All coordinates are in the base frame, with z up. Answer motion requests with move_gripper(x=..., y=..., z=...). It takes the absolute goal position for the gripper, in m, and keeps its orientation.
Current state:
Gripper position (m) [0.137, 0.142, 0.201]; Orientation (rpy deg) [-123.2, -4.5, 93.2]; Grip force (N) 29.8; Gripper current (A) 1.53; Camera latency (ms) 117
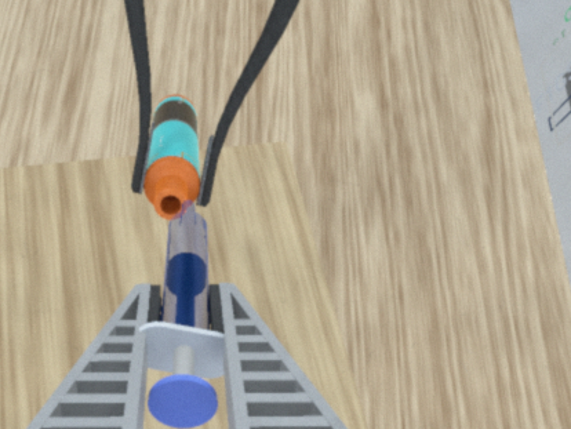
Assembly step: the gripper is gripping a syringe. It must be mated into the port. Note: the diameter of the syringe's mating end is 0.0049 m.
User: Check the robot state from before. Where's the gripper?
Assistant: [0.137, 0.142, 0.201]
